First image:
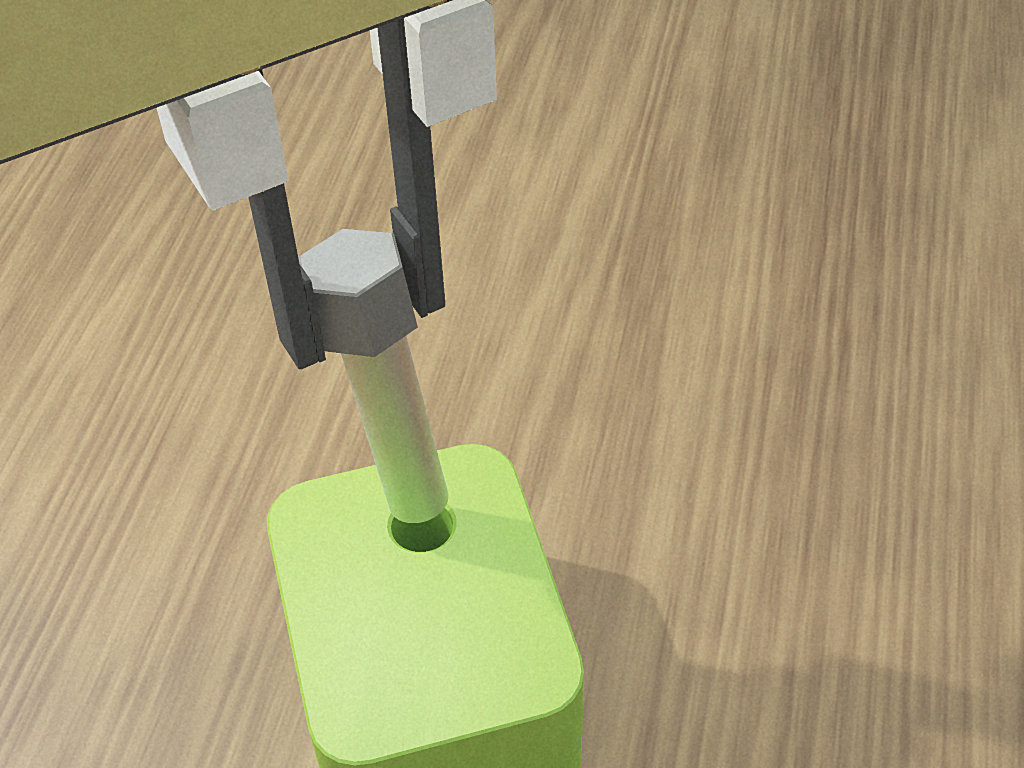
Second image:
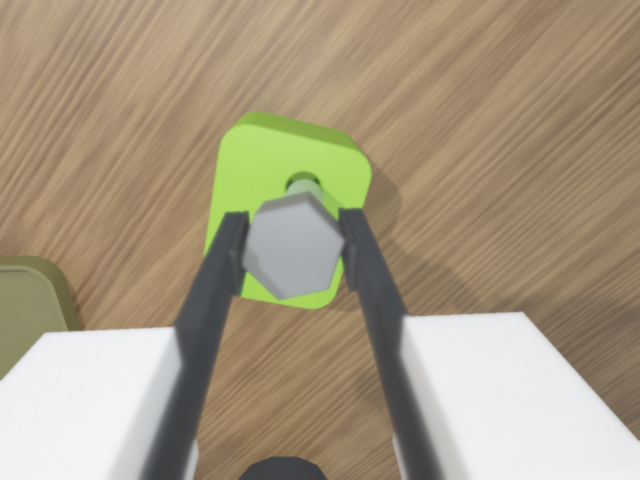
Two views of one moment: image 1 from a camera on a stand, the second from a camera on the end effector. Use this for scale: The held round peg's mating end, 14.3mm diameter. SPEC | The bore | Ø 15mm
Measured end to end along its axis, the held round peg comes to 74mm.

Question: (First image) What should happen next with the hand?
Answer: Tilt the held round peg's back end 6.2° right and 7.3° toward the camera, pivoting on its leading end. Then guide it straight in.
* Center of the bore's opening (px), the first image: [421, 524]
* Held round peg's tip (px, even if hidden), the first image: [419, 503]
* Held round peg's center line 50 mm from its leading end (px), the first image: [374, 347]
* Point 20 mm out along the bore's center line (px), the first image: [415, 474]
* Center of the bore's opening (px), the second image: [304, 190]
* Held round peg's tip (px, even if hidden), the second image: [304, 197]
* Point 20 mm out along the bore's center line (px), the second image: [305, 206]
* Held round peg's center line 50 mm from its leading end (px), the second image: [297, 227]
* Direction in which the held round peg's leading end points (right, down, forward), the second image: [0.00, -0.27, 0.96]
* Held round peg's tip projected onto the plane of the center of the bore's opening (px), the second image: [304, 190]
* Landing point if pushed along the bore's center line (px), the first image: [422, 524]
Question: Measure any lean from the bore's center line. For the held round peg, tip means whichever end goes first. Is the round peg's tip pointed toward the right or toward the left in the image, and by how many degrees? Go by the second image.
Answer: Toward the right, 2.7°
